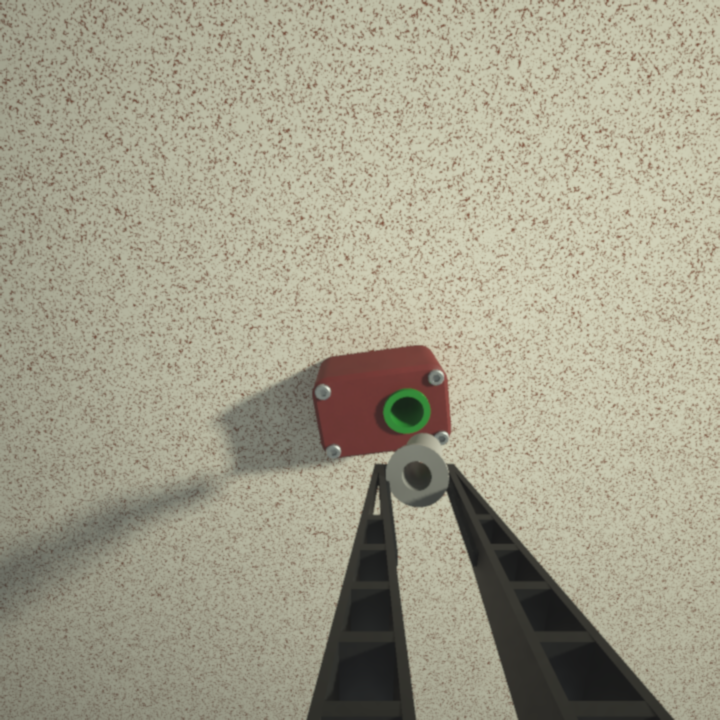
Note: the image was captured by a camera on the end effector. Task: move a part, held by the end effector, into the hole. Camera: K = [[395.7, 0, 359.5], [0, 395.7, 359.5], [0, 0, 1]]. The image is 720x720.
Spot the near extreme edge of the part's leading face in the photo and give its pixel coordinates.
[419, 433]

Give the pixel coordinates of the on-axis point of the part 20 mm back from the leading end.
[419, 465]

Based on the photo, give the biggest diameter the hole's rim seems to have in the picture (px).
34 px

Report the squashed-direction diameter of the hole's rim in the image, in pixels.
31 px

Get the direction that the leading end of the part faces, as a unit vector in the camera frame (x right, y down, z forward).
[0.22, 0.01, 0.98]

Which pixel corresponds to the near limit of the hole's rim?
[402, 397]

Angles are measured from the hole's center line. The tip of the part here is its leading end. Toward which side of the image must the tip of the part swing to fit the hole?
Left

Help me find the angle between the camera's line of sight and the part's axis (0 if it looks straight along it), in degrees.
13°

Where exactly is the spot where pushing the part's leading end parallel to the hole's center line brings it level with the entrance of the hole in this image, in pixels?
[413, 416]

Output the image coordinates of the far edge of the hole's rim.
[411, 427]

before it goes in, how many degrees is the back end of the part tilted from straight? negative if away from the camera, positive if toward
+20°
